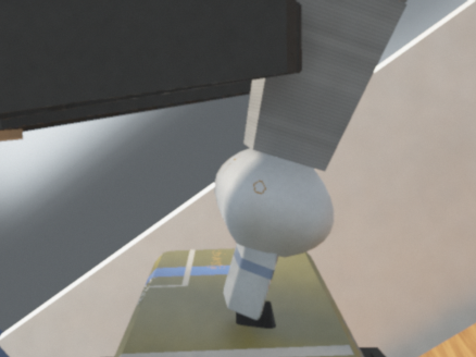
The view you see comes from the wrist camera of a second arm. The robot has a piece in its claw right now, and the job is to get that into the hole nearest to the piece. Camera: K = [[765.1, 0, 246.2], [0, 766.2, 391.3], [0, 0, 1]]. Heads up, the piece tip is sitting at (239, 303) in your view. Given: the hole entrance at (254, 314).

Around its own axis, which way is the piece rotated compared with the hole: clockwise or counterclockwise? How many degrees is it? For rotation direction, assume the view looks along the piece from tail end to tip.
4.2° counterclockwise
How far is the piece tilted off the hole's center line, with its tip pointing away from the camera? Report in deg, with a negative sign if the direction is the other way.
-1.0
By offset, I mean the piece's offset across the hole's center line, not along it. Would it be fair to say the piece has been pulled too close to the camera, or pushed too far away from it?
pulled
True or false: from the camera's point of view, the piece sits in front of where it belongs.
True
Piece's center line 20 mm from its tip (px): (272, 190)
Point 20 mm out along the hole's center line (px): (251, 200)
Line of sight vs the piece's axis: 77.0°
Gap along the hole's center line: 3 mm
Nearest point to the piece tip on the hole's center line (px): (254, 298)
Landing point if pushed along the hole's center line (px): (240, 319)
